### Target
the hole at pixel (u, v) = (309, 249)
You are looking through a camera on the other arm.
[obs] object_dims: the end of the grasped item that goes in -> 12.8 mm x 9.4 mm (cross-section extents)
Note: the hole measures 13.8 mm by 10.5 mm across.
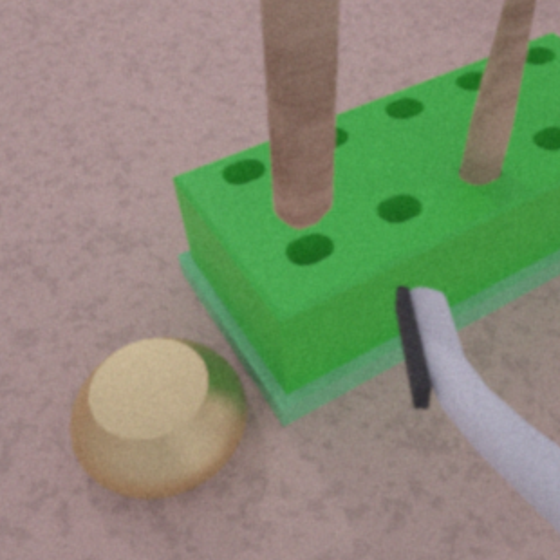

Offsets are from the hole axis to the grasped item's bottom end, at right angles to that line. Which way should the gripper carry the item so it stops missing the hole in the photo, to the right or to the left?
It should carry it to the right.

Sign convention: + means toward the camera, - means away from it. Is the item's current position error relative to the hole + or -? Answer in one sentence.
The error is +.

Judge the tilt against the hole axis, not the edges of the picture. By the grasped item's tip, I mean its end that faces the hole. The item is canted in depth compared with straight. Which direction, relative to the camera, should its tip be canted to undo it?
Toward the camera

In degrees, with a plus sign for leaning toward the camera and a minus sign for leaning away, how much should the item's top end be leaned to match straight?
-2.1°
